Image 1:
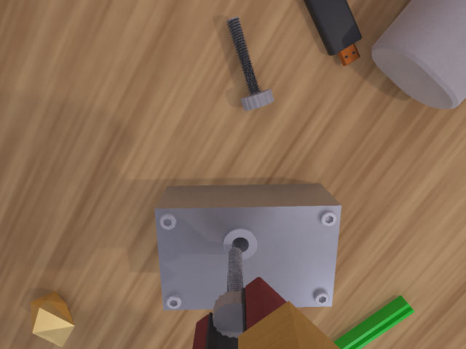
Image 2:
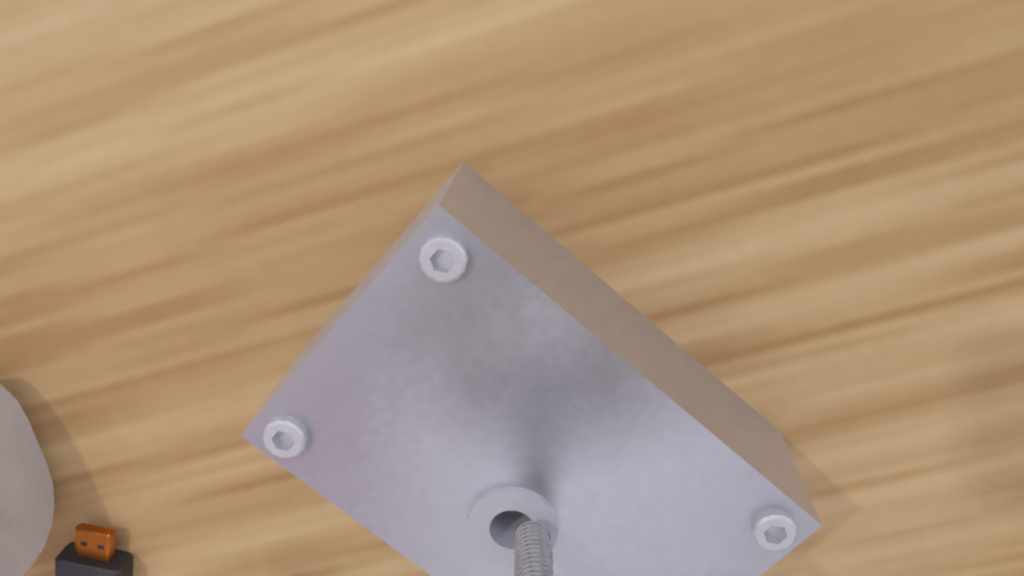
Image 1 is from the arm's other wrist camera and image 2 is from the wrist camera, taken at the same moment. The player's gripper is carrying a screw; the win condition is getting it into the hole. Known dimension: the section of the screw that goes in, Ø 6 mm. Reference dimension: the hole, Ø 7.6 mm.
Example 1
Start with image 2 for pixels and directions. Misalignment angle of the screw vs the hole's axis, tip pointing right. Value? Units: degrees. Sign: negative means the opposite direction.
-3

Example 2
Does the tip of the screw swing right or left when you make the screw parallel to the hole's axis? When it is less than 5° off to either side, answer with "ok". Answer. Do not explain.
ok

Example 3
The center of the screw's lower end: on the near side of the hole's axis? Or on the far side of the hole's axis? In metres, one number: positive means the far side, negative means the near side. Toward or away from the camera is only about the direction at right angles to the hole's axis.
-0.0008

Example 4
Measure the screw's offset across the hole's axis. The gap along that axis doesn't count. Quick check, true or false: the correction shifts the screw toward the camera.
False
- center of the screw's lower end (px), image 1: (235, 252)
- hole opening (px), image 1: (240, 245)
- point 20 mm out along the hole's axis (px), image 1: (242, 271)
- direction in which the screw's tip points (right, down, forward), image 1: [0.01, -0.33, 0.94]
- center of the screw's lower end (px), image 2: (533, 535)
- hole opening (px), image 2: (512, 529)
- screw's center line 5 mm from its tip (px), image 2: (533, 555)
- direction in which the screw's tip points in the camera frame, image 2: [0.01, -0.33, 0.94]
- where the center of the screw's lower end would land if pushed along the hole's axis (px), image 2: (533, 528)
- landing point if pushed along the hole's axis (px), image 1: (235, 250)
